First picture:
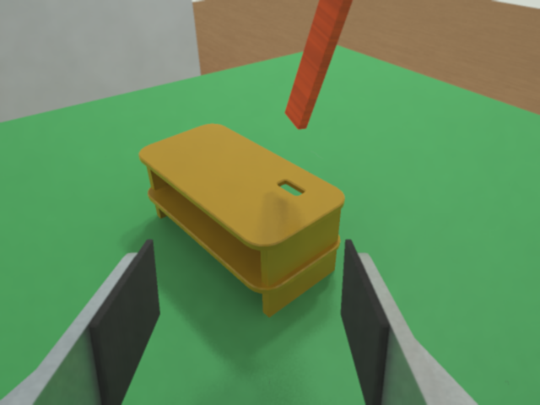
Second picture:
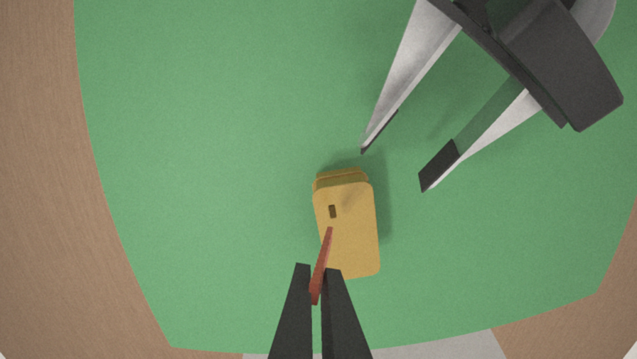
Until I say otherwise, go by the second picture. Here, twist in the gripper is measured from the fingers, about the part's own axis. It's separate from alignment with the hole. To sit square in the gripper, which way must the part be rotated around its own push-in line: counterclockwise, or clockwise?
It must be rotated clockwise, by 9.6 degrees.
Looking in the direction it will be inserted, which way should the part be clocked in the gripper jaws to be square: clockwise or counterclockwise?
Clockwise
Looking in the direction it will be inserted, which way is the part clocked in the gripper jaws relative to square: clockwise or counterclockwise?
Counterclockwise
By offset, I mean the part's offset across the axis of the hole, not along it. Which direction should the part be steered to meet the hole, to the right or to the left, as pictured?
It should be steered to the right.
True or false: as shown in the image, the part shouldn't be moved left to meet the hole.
True
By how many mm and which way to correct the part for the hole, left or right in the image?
3 mm right
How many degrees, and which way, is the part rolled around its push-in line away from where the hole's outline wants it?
12.5° clockwise.
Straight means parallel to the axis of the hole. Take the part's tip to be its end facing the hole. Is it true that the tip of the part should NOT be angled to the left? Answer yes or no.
no
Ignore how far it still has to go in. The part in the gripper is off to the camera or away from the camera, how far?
Away from the camera, 2 mm.
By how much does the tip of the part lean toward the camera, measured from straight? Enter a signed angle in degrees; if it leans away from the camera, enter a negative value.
-15.9°
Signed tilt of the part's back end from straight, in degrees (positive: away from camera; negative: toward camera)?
-15.9°
